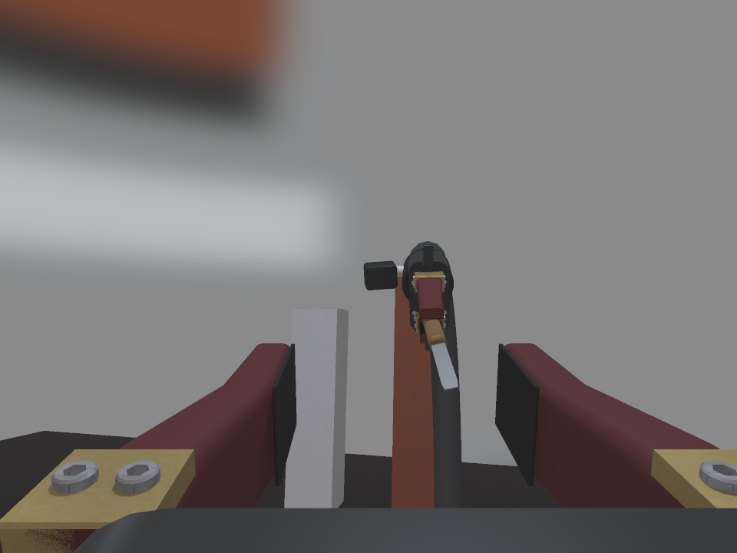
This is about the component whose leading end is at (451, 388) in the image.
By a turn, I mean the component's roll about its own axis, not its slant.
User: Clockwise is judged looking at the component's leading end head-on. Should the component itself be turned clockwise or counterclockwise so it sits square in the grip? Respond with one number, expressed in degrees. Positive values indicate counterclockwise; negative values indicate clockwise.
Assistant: -10
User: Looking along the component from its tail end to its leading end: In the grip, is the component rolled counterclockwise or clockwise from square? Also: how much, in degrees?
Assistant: 10° clockwise
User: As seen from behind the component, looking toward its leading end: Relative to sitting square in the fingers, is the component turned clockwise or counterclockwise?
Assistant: clockwise
